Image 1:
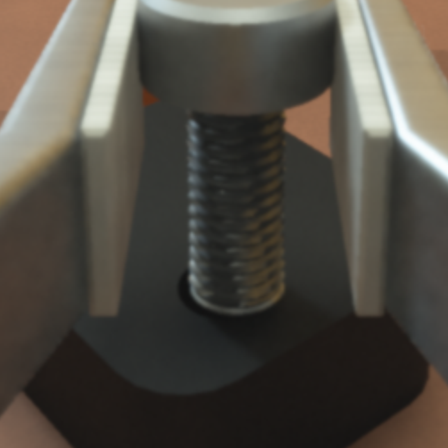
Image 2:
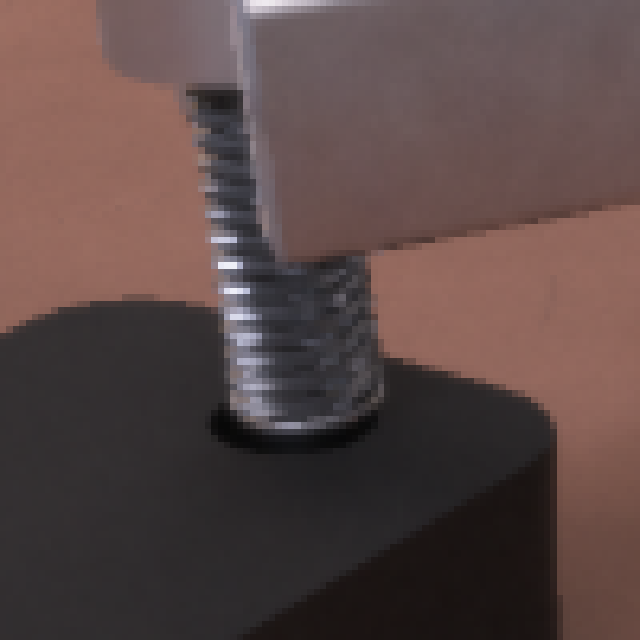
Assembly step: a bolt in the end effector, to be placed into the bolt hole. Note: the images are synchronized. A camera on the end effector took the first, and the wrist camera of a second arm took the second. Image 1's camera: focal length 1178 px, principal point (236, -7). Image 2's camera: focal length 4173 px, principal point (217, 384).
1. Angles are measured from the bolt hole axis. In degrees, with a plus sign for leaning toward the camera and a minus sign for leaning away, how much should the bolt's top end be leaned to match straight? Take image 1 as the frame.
+5.1°

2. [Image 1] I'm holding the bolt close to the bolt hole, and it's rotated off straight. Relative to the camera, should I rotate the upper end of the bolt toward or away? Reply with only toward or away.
toward

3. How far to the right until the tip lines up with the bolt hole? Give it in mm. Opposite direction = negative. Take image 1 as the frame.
-0.9

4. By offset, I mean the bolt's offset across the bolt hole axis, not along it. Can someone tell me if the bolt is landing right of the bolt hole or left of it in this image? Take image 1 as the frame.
It's landing right of it.

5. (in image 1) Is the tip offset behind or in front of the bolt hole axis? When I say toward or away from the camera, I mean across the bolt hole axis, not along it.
In front

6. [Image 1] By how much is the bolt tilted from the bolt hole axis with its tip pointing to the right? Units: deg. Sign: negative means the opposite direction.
-1.4
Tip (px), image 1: (236, 290)
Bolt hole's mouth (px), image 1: (227, 286)
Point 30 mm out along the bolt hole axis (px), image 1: (219, 33)
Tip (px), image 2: (310, 403)
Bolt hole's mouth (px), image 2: (293, 420)
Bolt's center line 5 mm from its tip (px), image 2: (300, 330)
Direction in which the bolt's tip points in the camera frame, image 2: [0.14, 0.91, 0.39]
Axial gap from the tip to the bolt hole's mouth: 0.6 mm
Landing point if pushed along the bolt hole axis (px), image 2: (310, 411)
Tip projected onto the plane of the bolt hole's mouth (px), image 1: (236, 294)

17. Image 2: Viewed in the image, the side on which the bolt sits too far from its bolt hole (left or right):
Right

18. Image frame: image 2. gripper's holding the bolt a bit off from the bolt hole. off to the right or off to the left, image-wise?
to the right
